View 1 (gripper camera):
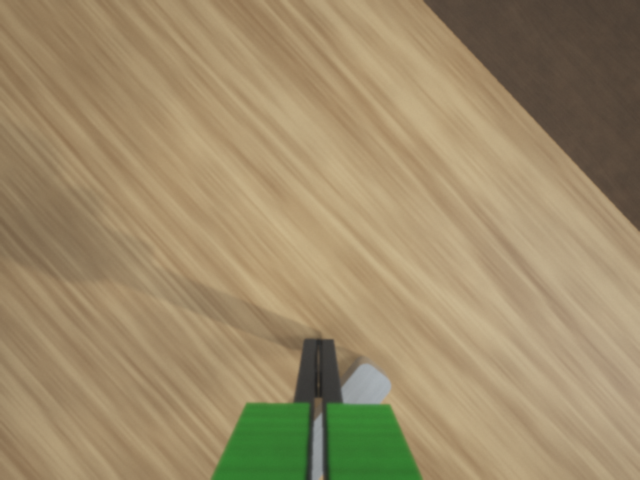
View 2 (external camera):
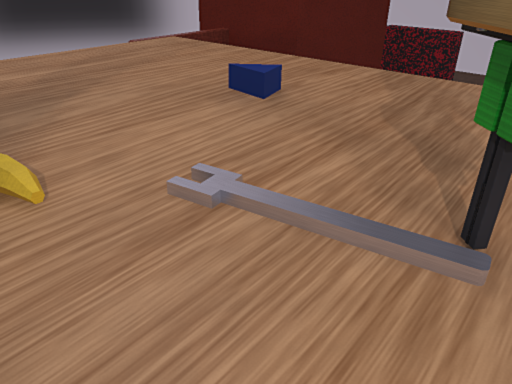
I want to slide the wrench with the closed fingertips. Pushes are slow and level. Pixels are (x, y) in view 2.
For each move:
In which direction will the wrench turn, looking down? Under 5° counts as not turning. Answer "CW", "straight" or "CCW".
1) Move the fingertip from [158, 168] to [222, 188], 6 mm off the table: straight
